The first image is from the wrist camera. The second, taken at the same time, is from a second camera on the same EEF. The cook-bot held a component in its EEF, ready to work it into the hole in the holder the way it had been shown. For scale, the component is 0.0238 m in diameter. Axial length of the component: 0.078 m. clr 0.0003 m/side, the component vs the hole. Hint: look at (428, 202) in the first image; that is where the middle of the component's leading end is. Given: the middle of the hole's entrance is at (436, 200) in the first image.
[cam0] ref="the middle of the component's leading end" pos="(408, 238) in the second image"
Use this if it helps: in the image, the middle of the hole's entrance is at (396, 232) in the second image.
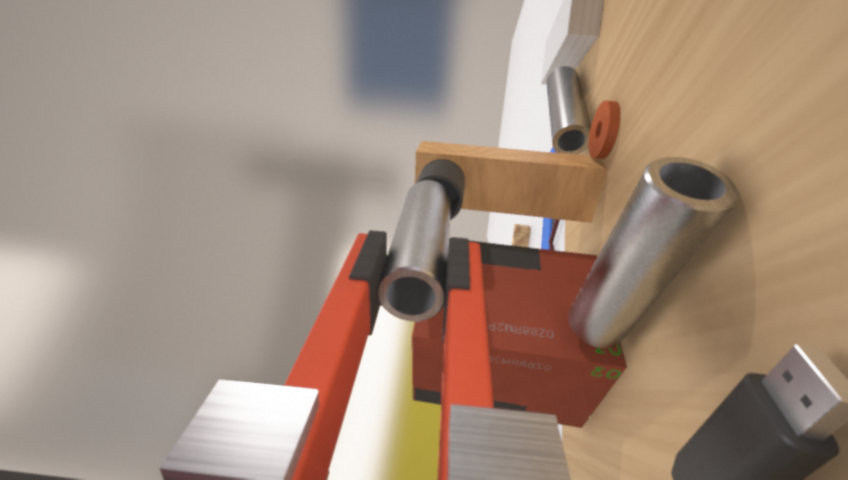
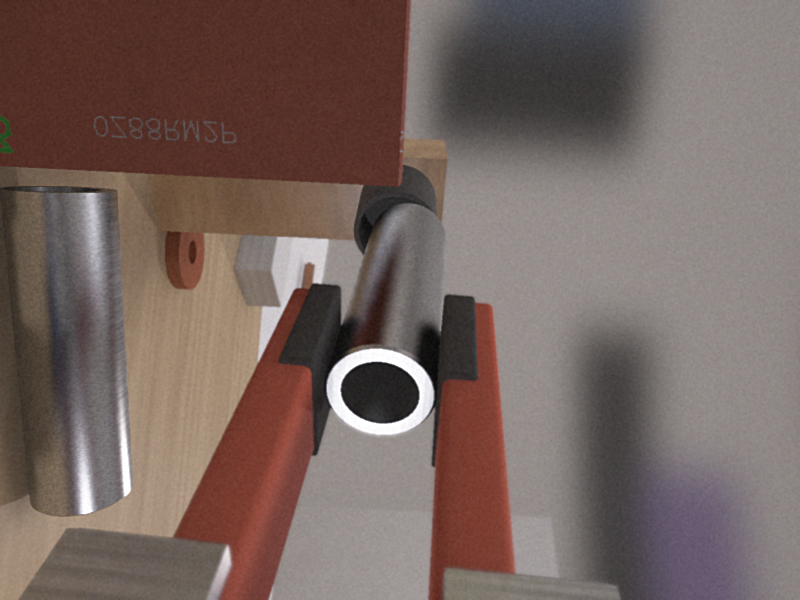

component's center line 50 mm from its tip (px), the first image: (418, 253)
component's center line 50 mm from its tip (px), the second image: (393, 322)
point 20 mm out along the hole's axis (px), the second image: (394, 260)
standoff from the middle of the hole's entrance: 4 mm
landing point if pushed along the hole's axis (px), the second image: (408, 233)
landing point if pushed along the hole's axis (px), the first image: (429, 198)
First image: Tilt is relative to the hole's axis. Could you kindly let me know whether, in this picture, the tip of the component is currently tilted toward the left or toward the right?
The tip is tilted toward the left.
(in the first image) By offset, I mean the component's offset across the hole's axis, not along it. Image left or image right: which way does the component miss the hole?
Image left
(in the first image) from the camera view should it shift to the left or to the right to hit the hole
to the right
